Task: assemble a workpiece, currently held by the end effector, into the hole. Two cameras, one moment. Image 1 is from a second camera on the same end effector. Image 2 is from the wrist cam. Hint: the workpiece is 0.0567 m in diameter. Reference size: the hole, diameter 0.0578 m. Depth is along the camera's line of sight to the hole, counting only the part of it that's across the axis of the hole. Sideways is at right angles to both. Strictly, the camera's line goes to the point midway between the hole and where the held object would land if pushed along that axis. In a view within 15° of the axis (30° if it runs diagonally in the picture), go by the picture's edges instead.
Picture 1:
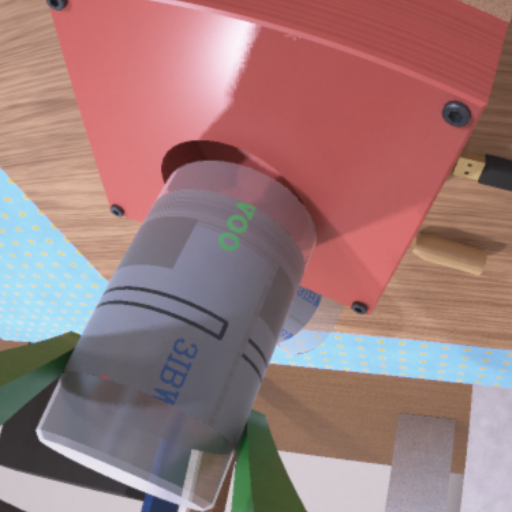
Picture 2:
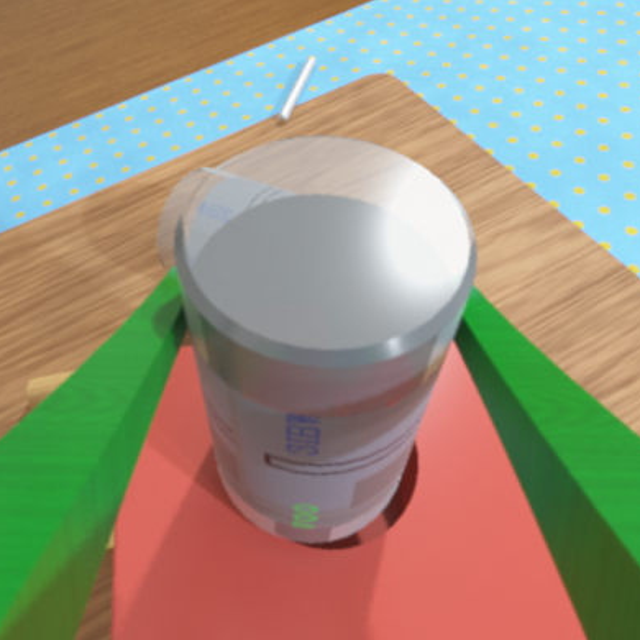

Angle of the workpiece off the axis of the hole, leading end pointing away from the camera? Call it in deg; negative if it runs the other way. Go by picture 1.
2.5
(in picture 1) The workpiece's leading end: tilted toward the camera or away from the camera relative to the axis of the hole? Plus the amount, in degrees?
Away, 2.5°
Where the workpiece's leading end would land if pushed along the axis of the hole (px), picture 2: (308, 449)
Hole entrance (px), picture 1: (232, 199)
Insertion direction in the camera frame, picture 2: [-0.08, 0.71, 0.70]
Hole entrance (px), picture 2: (326, 448)
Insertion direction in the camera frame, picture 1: [0.40, -0.87, 0.28]
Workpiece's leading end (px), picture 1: (241, 214)
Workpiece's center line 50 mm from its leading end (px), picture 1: (183, 334)
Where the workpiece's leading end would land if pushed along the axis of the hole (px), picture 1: (246, 205)
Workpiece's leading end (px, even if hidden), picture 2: (309, 443)
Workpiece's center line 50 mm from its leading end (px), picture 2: (315, 359)
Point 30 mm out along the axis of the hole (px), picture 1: (193, 264)
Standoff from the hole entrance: 4.2 mm
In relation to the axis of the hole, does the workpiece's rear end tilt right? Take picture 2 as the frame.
No
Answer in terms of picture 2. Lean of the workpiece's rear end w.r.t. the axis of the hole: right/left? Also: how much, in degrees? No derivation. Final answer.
Left, 2.9°
